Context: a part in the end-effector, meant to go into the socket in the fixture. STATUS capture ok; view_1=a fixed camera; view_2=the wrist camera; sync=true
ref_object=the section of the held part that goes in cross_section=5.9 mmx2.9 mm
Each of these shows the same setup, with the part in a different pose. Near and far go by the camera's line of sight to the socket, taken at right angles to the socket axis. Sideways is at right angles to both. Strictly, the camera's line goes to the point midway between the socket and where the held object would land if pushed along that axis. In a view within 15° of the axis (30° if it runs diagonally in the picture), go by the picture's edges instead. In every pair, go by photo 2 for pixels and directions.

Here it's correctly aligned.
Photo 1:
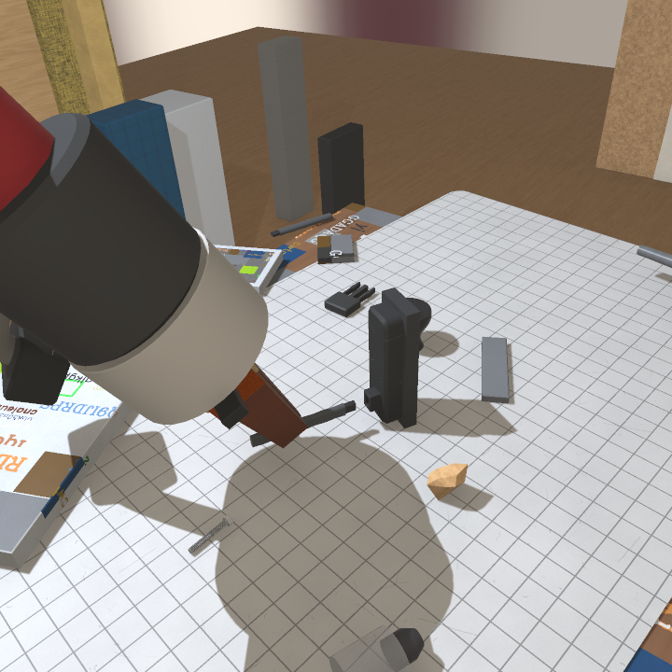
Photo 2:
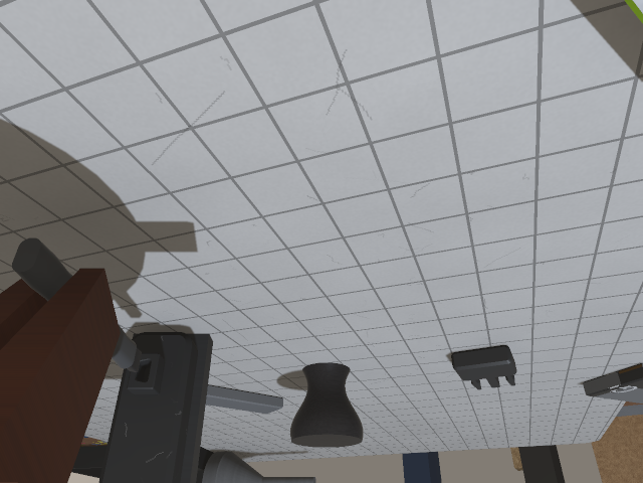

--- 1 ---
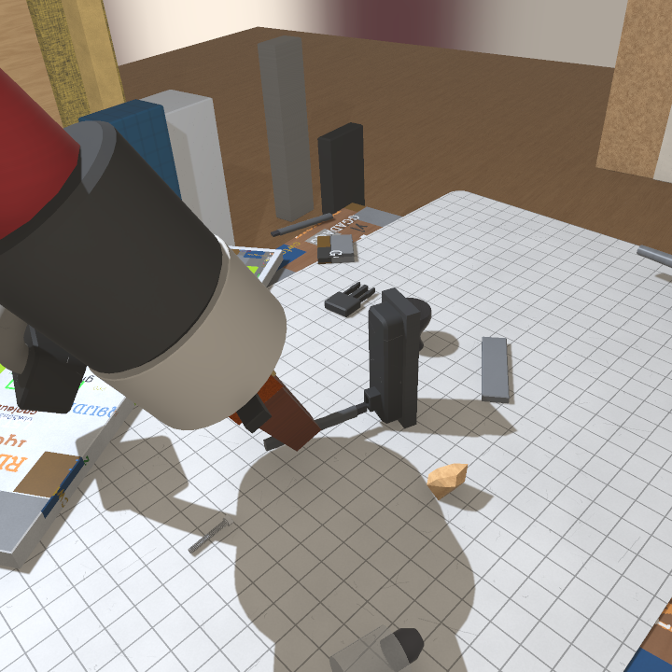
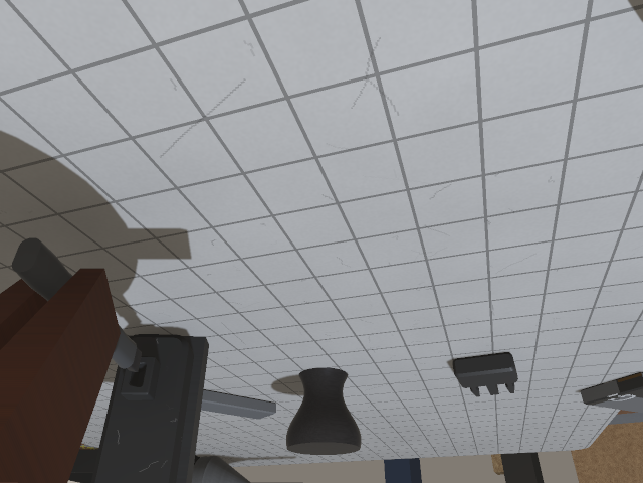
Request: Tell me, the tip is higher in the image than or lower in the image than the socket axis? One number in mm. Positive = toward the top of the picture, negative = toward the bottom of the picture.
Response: 3
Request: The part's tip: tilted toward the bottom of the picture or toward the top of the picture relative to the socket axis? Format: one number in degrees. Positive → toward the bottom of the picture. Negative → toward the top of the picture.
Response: 0
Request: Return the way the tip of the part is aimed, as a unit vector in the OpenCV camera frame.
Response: [0.00, 0.53, 0.85]
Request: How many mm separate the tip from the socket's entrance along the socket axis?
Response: 1 mm

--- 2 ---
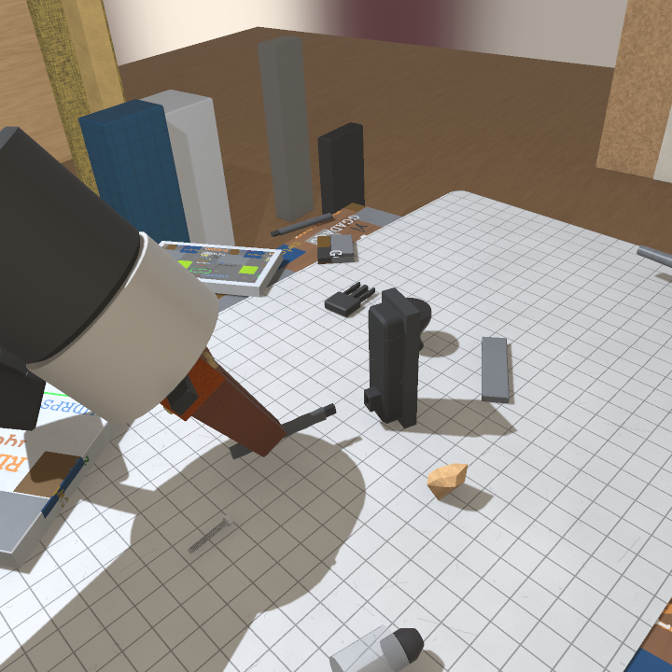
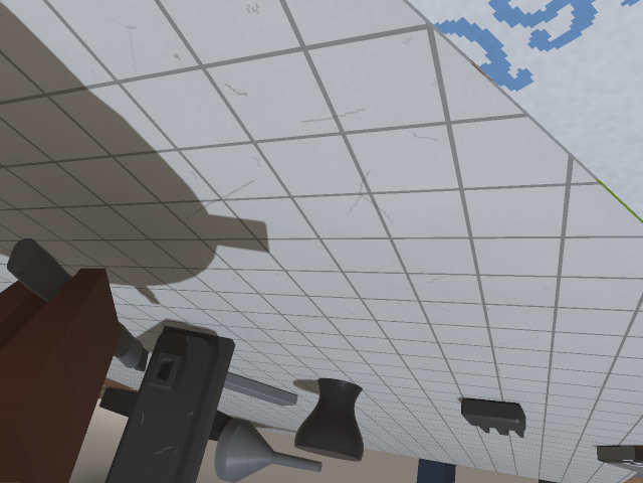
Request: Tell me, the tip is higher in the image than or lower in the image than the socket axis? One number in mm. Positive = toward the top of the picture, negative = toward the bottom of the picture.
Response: -3
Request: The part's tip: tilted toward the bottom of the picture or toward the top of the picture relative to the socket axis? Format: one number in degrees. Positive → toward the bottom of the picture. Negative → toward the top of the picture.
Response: 4
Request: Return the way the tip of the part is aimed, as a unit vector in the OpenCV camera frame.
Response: [0.05, 0.53, 0.85]
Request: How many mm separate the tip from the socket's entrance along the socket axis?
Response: 19 mm

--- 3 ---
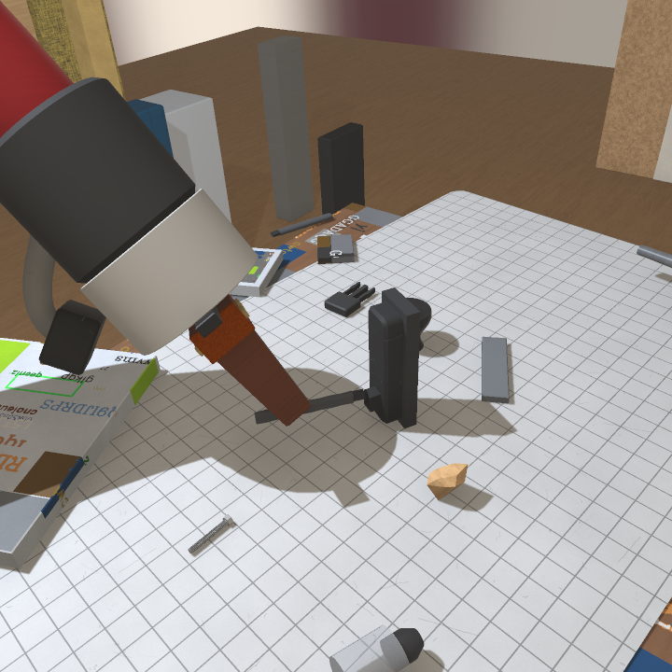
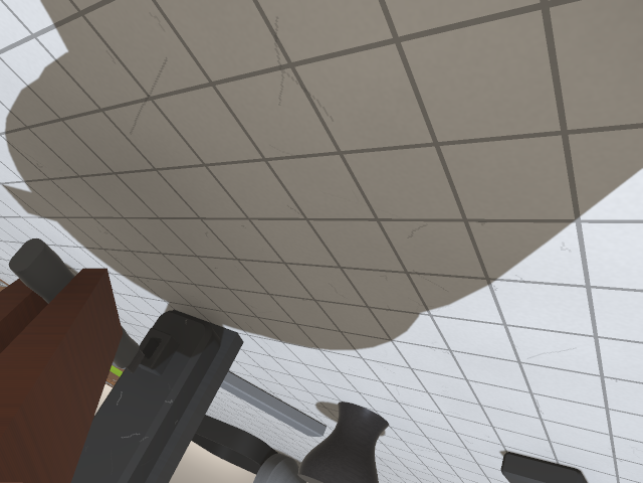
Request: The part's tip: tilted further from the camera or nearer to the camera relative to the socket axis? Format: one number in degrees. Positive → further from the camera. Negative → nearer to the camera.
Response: 9
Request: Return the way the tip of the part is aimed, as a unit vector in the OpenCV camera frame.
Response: [0.00, 0.53, 0.85]
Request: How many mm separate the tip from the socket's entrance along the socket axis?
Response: 2 mm
